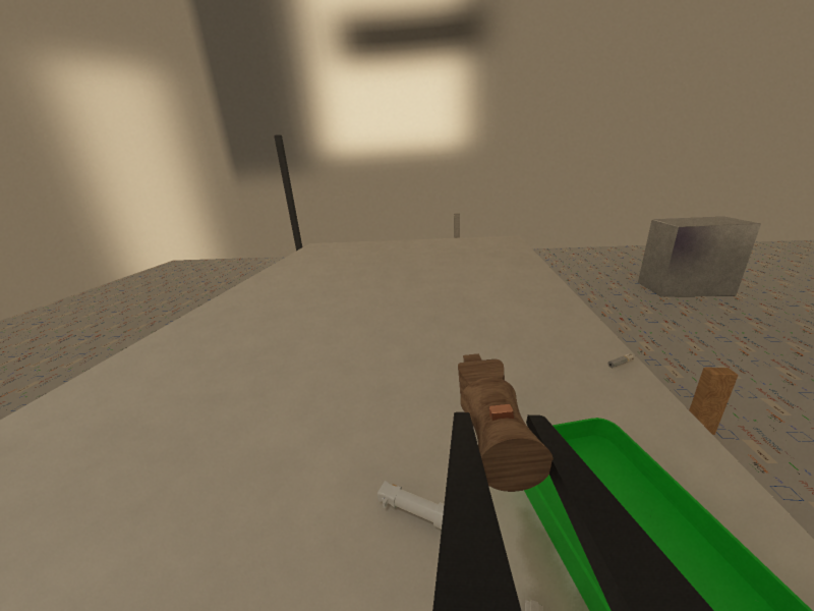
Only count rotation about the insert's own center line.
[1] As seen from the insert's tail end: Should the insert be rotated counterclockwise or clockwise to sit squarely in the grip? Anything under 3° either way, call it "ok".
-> Clockwise
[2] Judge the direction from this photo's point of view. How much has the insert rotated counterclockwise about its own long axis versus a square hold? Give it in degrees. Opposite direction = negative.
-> +9
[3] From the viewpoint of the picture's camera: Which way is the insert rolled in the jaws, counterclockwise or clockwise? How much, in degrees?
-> 9° counterclockwise
